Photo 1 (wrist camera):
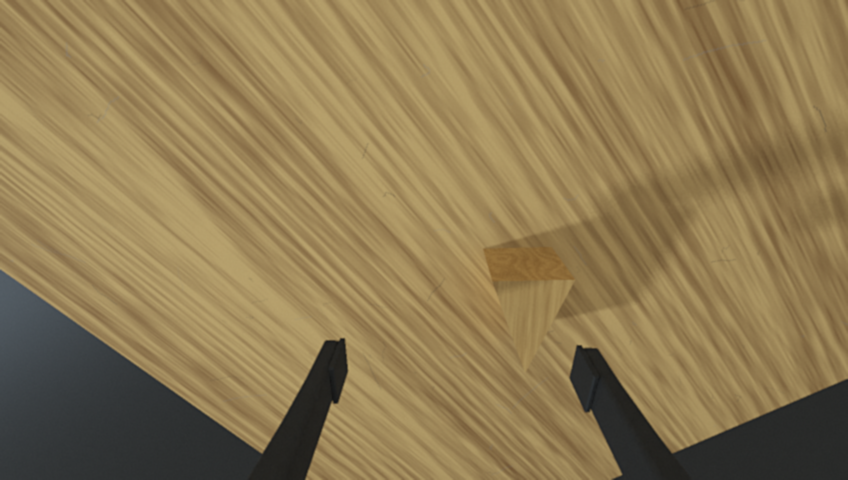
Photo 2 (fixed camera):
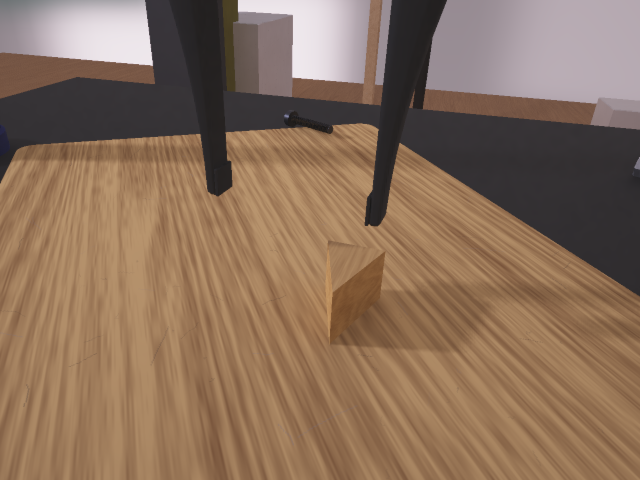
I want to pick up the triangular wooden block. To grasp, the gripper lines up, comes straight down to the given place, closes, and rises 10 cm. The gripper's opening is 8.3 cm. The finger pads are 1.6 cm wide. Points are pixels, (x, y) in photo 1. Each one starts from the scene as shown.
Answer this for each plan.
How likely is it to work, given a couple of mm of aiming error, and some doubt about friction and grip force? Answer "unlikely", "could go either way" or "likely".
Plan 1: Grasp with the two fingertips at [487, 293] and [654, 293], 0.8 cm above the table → likely
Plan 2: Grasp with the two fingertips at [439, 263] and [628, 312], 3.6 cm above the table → unlikely
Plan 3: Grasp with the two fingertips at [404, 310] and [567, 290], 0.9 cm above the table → likely
